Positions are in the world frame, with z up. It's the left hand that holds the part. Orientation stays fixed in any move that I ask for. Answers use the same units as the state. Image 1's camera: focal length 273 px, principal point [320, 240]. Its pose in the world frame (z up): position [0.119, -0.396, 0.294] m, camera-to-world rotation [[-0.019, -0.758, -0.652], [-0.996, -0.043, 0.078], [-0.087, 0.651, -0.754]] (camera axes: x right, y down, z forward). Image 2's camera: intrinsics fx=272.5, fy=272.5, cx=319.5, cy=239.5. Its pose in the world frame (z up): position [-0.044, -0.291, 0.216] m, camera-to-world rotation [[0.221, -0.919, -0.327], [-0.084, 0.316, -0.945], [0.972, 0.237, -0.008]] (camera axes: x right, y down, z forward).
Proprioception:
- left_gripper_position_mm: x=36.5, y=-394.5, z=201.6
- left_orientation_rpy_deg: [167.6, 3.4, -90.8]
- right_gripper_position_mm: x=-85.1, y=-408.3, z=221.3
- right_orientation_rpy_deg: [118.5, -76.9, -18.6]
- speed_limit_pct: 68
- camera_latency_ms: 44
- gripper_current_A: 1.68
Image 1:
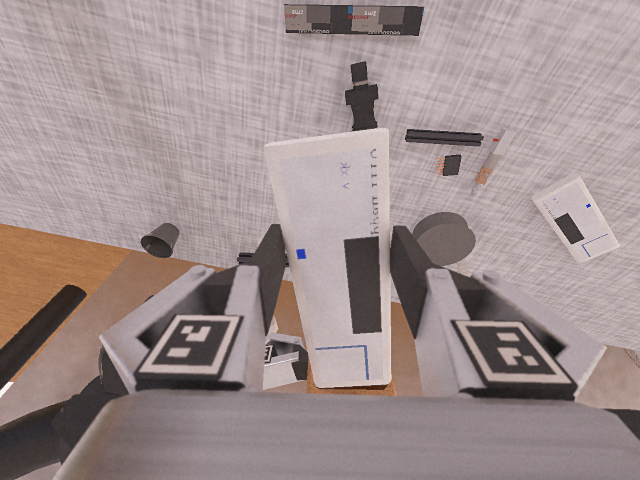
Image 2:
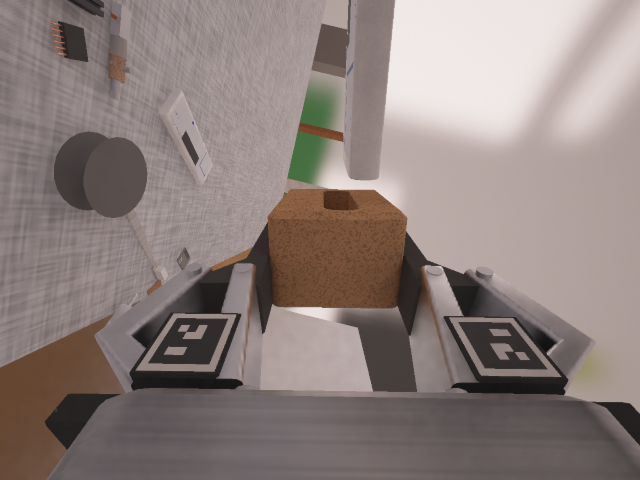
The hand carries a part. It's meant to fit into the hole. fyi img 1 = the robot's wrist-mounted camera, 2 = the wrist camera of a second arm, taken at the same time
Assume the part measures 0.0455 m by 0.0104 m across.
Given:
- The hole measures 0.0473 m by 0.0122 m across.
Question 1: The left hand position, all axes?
x=36.5, y=-394.5, z=201.6
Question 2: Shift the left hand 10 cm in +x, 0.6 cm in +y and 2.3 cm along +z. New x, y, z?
x=136.5, y=-388.5, z=224.6
